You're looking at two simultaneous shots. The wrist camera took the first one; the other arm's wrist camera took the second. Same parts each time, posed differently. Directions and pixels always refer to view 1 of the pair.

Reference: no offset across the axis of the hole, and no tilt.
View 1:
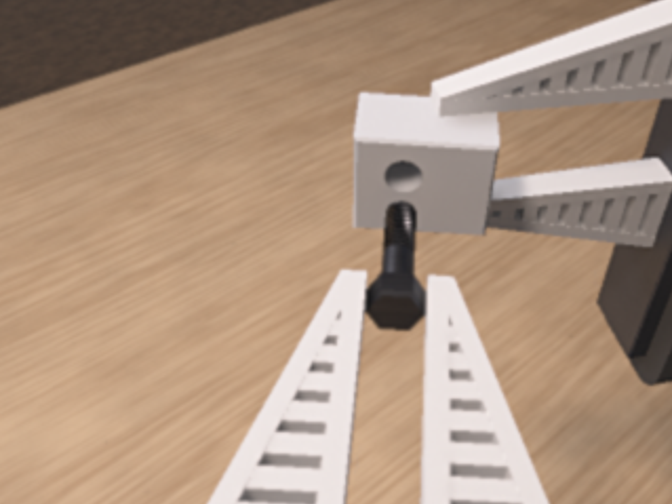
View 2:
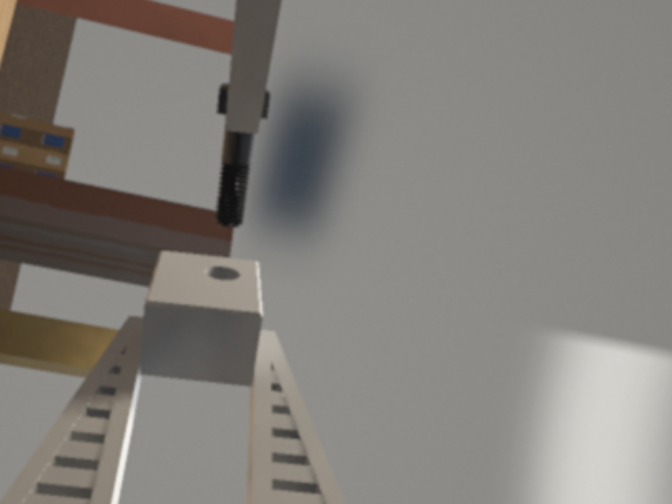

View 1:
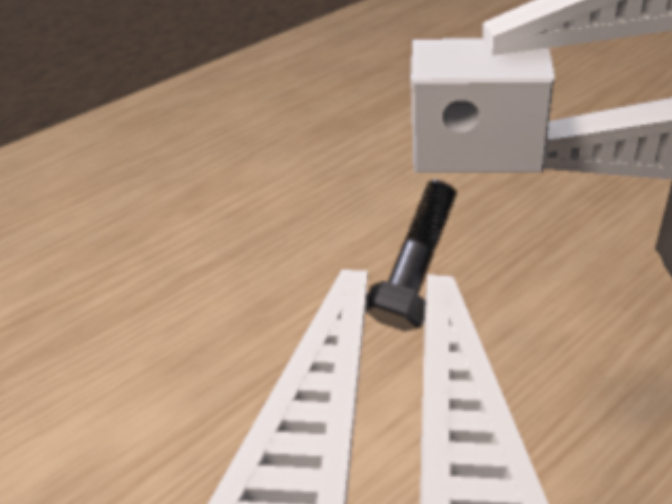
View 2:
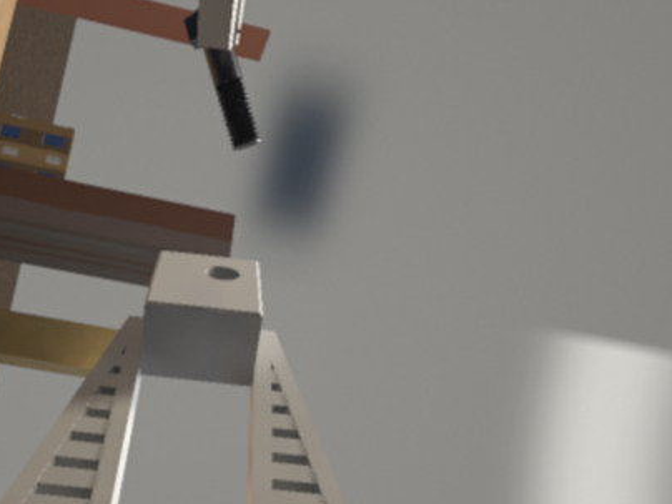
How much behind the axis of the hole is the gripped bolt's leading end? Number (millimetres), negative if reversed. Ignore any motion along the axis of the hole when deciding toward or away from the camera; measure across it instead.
-1.9
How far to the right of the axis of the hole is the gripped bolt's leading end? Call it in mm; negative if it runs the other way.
-3.6
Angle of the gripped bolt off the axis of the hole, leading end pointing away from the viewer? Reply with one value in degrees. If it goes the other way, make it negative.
-24.5
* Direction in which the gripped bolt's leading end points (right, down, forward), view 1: [0.34, -0.89, 0.30]

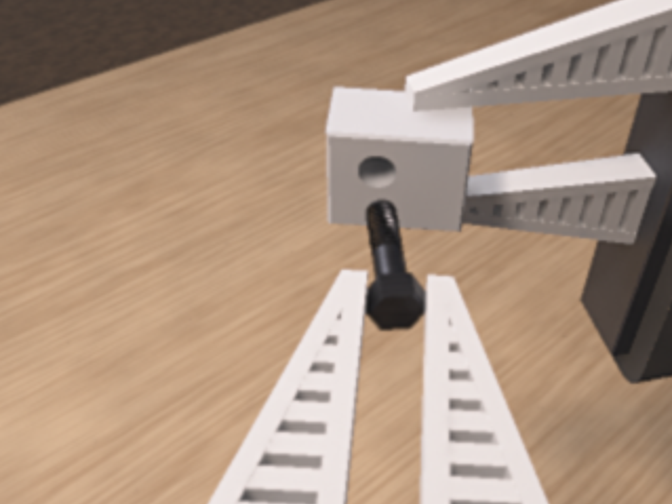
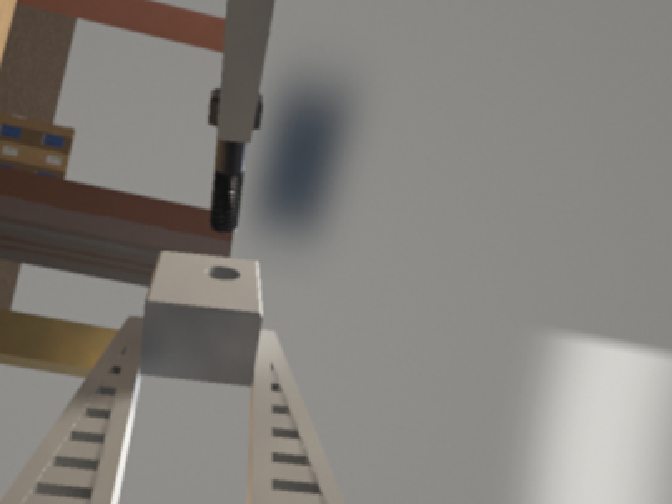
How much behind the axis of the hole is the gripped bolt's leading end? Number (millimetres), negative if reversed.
1.0
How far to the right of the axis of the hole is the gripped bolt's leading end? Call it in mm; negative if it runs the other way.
1.4
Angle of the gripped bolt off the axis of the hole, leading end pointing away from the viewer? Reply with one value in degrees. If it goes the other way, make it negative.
-0.3
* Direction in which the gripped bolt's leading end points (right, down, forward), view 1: [-0.13, -0.72, 0.68]

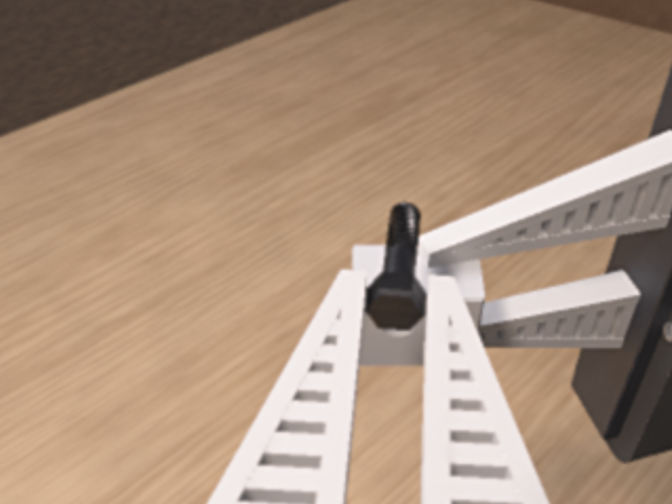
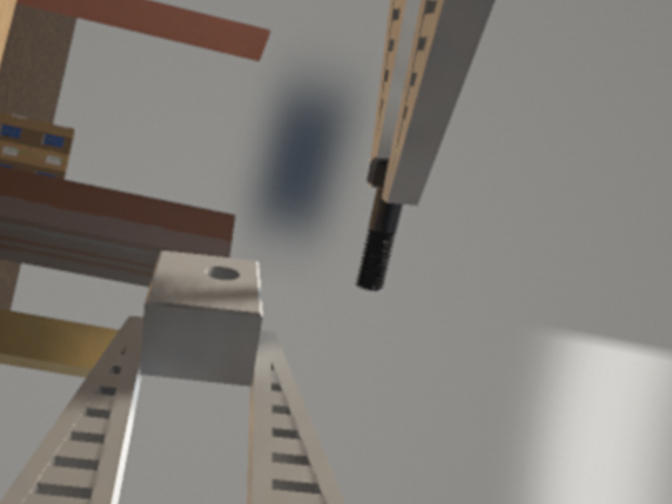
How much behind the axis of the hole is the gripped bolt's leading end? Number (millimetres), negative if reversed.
-31.0
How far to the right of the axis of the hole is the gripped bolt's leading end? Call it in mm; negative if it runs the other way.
2.4
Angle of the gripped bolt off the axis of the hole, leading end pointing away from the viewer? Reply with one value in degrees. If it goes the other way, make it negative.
1.4
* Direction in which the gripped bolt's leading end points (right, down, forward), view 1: [0.07, -0.70, 0.71]
